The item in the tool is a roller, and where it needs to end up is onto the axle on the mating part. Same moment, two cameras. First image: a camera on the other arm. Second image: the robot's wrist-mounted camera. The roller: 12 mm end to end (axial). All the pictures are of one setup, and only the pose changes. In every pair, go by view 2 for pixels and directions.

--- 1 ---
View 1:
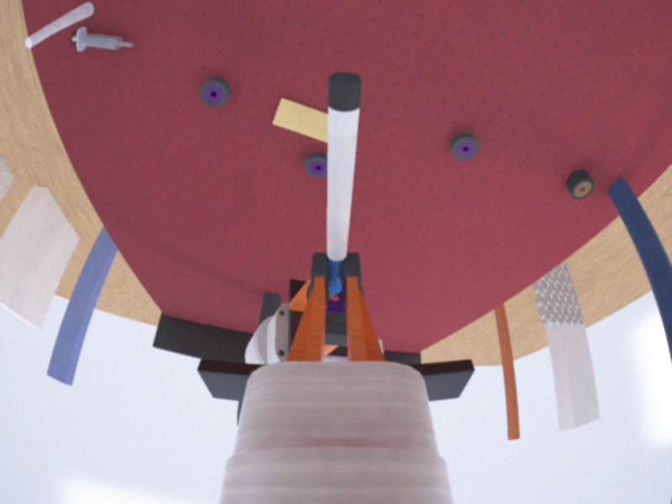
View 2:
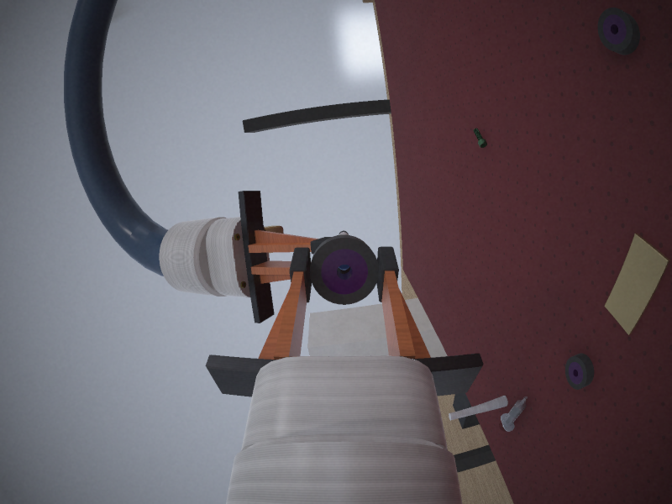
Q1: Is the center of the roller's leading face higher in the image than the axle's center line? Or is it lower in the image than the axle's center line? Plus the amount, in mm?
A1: higher, 0.2 mm
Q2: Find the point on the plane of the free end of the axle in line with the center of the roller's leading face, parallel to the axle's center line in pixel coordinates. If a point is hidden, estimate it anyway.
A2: [343, 263]
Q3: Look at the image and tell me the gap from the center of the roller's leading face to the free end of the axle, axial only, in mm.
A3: 7.5 mm

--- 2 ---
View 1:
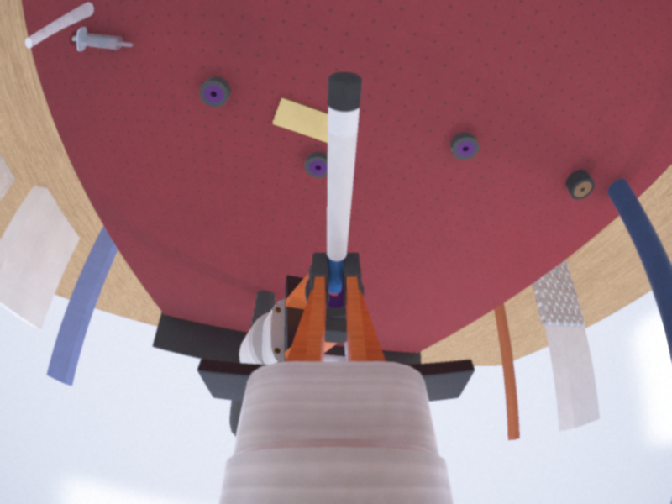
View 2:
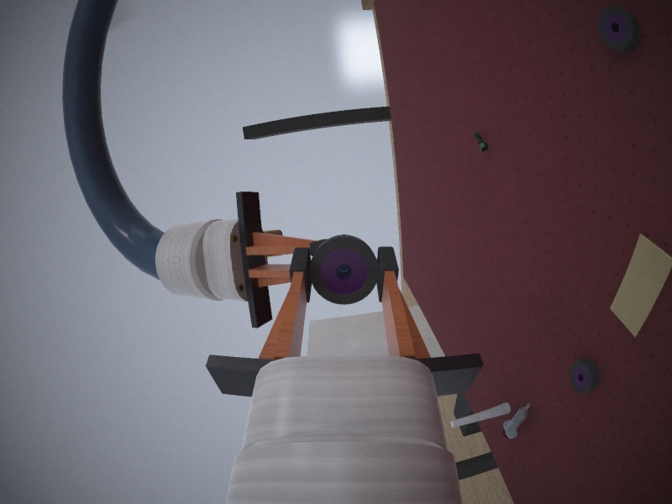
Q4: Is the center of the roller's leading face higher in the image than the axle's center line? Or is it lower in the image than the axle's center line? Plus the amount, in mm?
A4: lower, 0.3 mm
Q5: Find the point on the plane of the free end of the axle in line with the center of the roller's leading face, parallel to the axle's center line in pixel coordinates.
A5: [344, 266]
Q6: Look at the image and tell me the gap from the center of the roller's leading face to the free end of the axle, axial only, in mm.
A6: 1.6 mm

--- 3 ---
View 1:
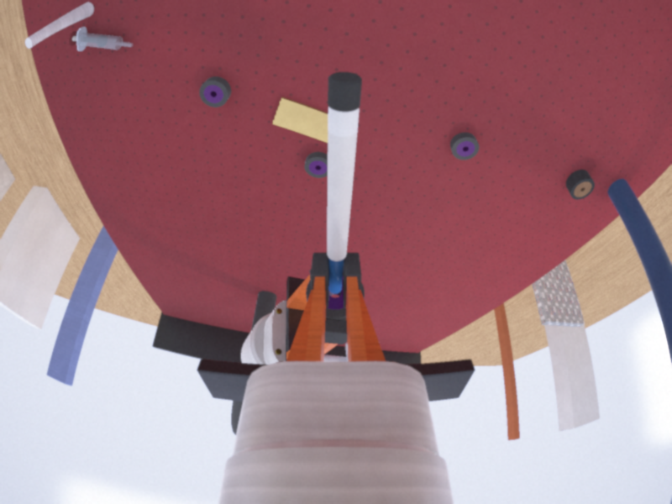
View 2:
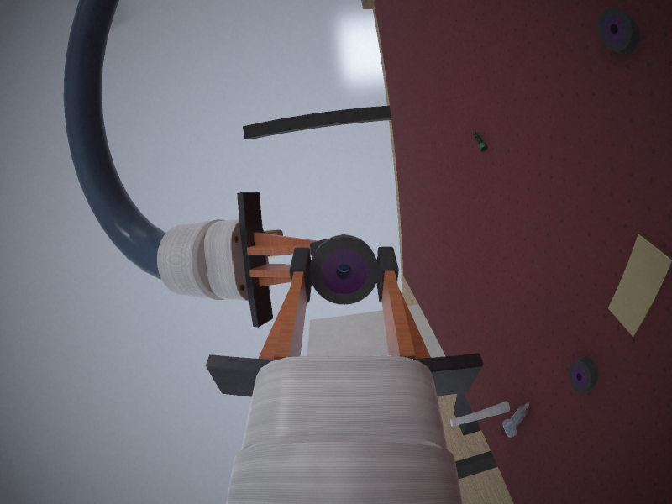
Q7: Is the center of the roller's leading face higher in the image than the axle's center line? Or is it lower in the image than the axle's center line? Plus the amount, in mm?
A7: higher, 0.3 mm
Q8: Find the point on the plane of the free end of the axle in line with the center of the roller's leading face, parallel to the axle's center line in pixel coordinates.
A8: [344, 265]
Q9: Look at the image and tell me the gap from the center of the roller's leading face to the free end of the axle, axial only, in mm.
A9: 3.9 mm

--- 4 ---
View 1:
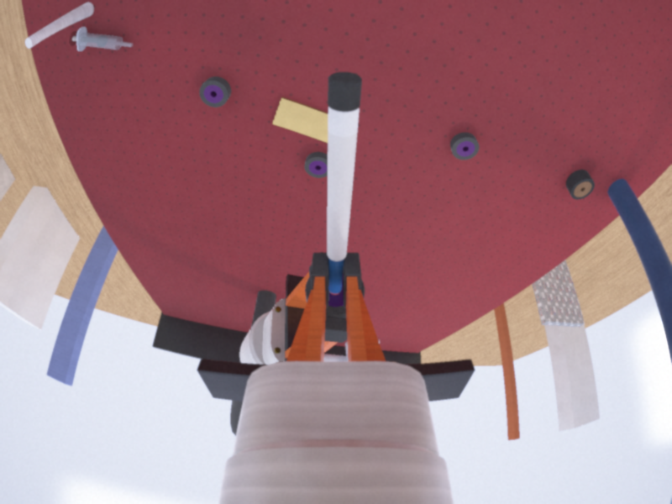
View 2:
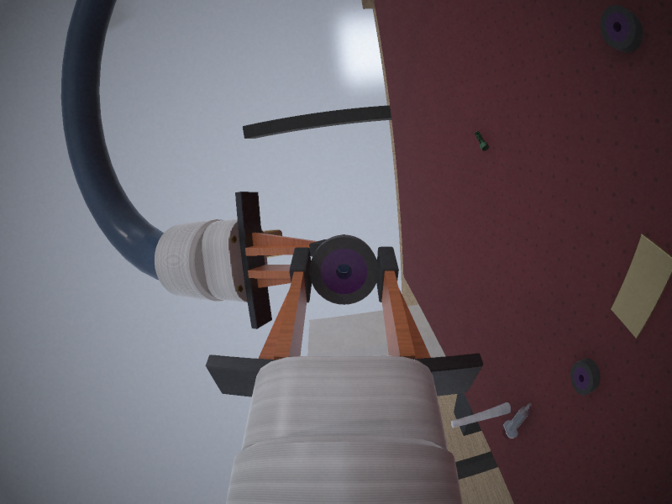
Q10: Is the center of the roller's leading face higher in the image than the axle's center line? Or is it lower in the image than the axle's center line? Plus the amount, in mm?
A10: 0.0 mm
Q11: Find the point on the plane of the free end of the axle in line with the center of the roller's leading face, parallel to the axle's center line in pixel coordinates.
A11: [344, 266]
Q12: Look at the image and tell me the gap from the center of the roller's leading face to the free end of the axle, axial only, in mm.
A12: 0.1 mm

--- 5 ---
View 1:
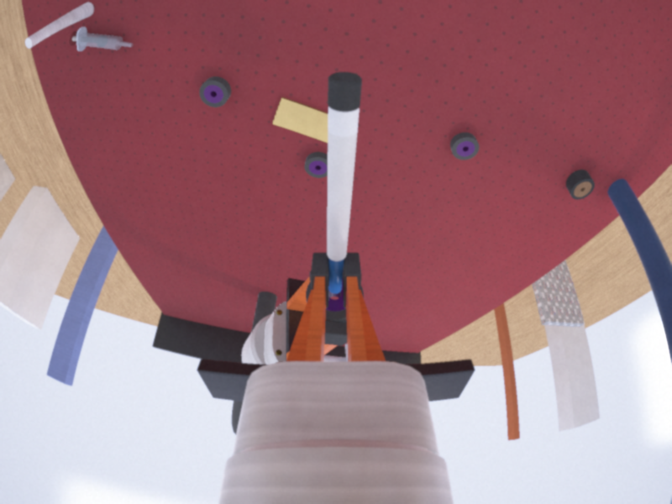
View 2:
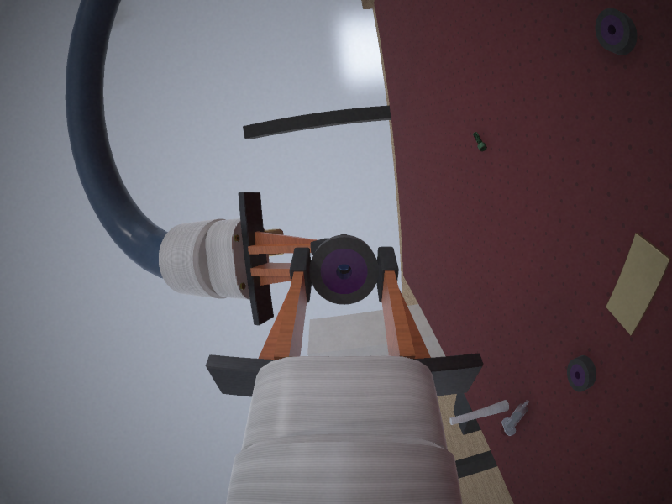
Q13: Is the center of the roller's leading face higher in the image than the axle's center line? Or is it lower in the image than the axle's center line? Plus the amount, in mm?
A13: 0.0 mm
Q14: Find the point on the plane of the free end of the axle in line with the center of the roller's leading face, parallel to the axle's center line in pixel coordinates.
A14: [344, 264]
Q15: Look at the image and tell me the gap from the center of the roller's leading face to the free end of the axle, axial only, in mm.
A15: 6.5 mm

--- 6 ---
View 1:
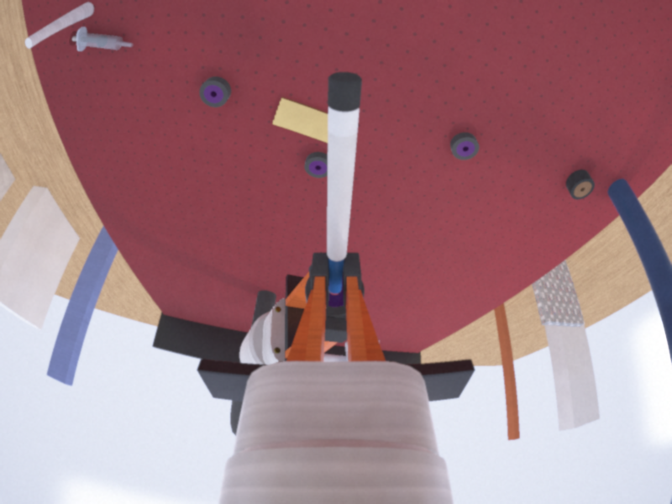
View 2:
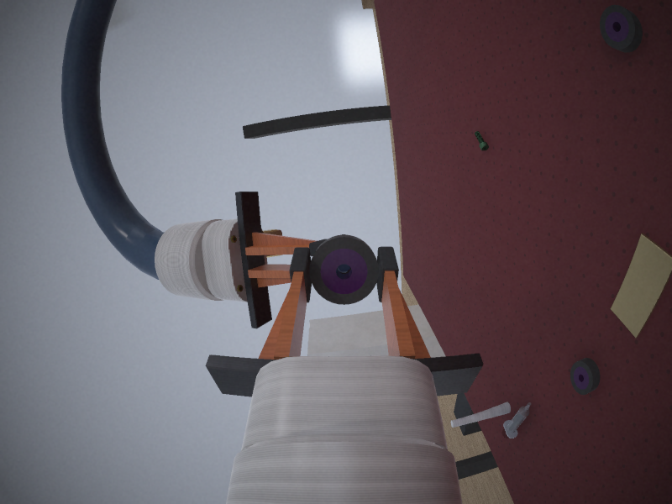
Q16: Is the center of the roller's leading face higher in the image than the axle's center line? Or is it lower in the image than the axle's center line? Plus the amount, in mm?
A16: lower, 0.1 mm
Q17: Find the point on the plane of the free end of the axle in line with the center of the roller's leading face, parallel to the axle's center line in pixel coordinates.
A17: [344, 266]
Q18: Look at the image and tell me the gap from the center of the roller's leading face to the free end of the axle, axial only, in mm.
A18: 0.5 mm
